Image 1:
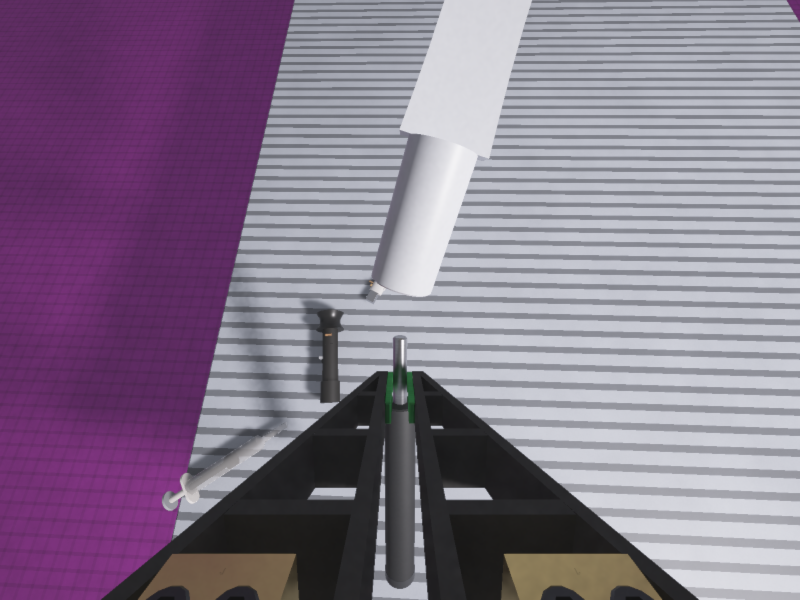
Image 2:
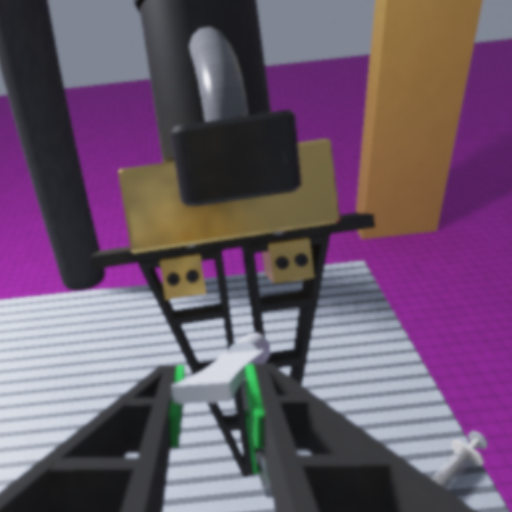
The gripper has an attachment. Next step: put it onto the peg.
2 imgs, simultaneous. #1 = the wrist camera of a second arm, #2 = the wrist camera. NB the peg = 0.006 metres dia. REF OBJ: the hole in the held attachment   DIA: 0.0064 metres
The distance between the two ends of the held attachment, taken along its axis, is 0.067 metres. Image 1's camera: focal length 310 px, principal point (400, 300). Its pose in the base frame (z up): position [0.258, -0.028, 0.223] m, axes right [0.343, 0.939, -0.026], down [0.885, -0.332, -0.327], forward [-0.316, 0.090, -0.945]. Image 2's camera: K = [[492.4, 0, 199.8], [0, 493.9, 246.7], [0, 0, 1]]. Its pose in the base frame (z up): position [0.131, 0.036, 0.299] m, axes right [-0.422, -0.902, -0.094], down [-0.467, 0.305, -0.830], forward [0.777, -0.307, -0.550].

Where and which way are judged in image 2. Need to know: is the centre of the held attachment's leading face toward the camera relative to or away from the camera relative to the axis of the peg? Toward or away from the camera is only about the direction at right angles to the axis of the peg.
toward

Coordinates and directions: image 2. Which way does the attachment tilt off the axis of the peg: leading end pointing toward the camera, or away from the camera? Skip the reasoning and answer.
away

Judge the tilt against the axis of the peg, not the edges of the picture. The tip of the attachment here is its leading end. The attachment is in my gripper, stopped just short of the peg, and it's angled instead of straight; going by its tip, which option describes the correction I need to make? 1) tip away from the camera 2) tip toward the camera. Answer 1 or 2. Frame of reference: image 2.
2

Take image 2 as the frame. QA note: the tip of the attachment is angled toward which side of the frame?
Right

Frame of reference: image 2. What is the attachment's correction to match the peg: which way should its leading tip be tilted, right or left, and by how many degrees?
Left, 14.2 degrees

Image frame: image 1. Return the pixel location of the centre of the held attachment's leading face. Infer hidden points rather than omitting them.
(400, 284)

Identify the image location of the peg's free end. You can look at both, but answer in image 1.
(399, 336)

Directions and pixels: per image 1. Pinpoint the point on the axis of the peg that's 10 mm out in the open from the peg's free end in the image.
(399, 312)

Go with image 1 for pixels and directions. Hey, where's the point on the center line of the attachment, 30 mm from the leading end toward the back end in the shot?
(462, 81)

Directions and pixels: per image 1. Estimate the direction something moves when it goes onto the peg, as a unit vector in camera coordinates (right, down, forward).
[0.00, 0.99, 0.16]

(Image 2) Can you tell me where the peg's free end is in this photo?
(269, 492)

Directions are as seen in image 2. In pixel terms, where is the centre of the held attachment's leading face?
(255, 348)

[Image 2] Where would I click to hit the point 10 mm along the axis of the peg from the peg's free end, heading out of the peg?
(274, 507)

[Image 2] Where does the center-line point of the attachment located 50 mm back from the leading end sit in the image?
(220, 377)

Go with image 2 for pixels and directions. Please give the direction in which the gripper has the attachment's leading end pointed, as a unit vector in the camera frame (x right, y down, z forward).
[0.28, 0.05, 0.96]

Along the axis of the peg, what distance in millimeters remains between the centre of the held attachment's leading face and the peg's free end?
29.1 mm

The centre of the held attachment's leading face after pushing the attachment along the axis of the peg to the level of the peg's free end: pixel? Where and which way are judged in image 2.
(246, 327)

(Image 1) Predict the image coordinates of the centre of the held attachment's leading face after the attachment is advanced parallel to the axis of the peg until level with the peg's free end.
(400, 443)

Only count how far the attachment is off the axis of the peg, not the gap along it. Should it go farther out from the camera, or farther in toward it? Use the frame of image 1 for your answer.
Farther out from the camera, 71.0 mm.

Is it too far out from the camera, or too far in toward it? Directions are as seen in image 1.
Too far in toward the camera, 71.0 mm.
